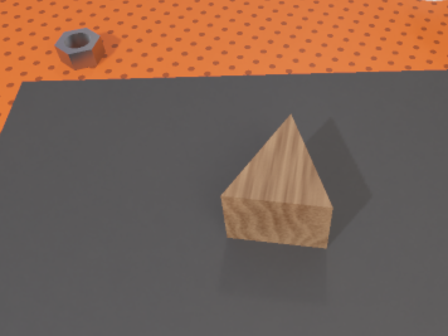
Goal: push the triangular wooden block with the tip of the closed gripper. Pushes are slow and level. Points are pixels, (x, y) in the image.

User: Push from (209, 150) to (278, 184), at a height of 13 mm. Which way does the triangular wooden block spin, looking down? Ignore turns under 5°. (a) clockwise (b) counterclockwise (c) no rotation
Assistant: a

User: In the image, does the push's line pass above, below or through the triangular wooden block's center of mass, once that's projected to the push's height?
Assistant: Above it

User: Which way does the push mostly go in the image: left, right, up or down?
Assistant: right
